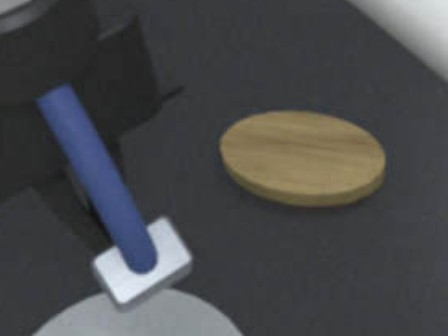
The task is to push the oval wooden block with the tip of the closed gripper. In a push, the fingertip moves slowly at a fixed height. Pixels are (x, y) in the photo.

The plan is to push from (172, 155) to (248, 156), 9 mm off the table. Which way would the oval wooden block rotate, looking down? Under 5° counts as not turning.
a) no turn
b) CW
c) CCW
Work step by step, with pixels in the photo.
In the photo, it goes mostly right.
The center of mass is at (302, 157).
The push's line passes through the center of mass.
Pushing right, through the center of mass, slides it with almost no turn.
Answer: a
